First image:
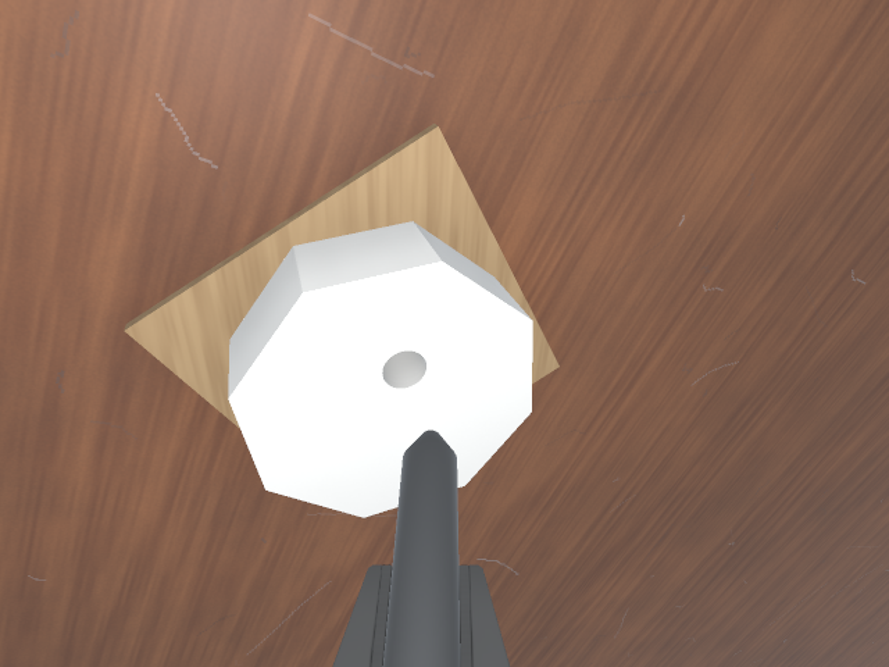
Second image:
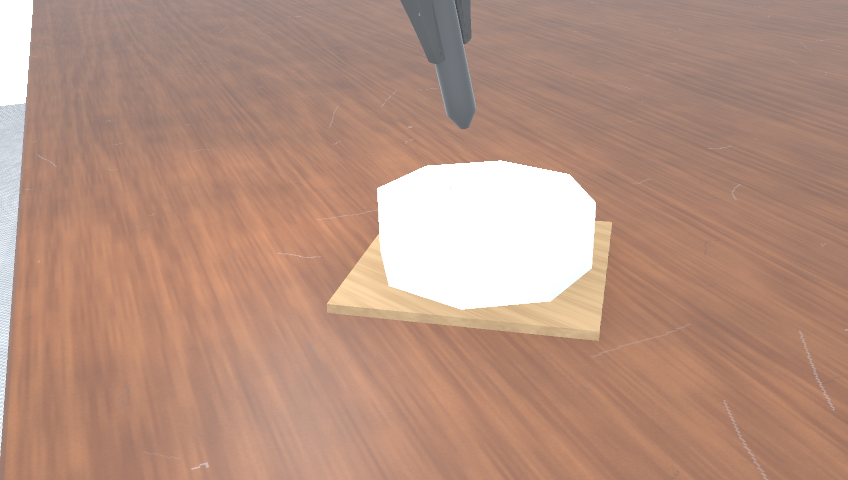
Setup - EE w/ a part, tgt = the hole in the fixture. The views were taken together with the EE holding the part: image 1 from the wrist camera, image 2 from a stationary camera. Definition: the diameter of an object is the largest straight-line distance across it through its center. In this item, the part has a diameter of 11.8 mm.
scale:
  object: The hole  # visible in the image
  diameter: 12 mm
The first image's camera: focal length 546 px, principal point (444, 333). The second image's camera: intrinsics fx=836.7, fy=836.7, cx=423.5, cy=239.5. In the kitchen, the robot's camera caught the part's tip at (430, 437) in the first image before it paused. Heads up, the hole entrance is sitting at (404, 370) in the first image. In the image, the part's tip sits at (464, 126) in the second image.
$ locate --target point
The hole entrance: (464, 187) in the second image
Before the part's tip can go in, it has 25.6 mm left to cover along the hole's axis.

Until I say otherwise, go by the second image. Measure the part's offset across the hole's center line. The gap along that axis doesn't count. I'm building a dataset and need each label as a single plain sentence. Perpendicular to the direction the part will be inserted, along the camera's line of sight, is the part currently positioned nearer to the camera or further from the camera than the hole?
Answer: It is positioned nearer to the camera.

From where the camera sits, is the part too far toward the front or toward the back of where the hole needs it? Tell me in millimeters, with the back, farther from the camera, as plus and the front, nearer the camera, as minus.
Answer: -0.8 mm

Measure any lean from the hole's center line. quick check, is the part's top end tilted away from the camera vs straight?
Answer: no

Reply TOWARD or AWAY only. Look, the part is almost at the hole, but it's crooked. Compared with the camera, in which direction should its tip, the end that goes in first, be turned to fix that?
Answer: TOWARD

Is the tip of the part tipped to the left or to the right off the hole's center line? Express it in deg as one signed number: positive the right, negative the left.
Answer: 10

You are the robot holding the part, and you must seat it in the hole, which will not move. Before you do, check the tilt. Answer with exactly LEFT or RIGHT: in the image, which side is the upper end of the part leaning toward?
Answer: LEFT
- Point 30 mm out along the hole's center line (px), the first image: (438, 447)
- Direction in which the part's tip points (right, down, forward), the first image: [0.01, -0.56, 0.83]
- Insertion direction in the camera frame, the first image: [-0.30, -0.51, 0.80]
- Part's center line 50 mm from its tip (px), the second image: (438, 6)
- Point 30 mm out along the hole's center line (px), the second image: (463, 114)
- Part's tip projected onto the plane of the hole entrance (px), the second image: (464, 187)
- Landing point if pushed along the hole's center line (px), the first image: (403, 372)

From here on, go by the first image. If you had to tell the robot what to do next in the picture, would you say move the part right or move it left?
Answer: I'd say move it right.
